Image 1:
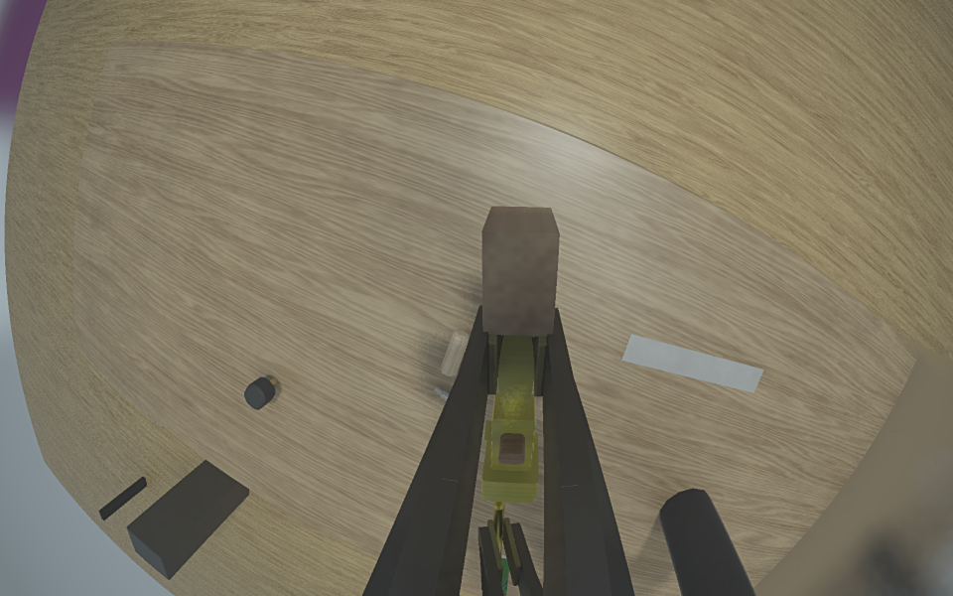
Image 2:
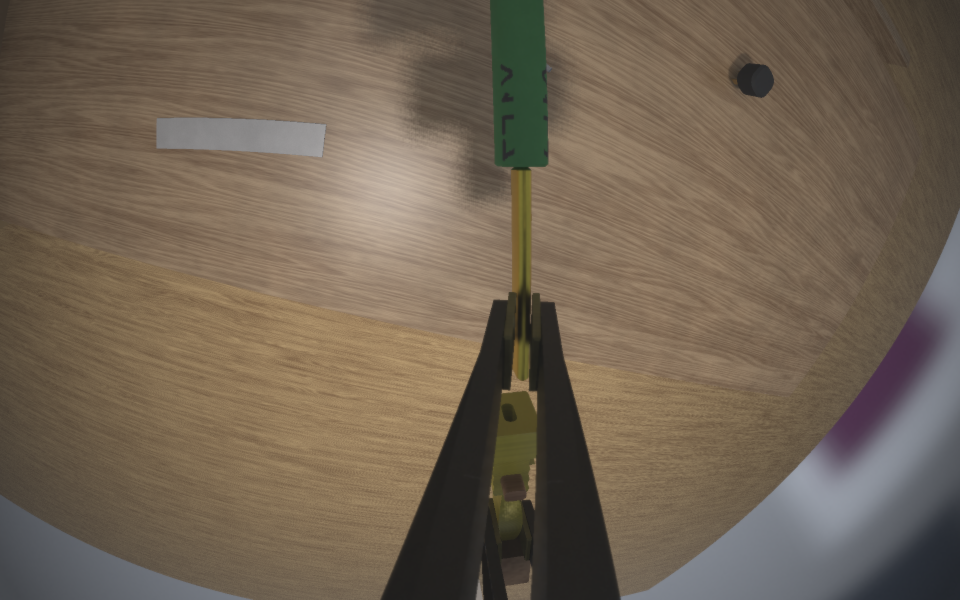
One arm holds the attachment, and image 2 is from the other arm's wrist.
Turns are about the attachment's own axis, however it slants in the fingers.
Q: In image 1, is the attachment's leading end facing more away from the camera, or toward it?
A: Away
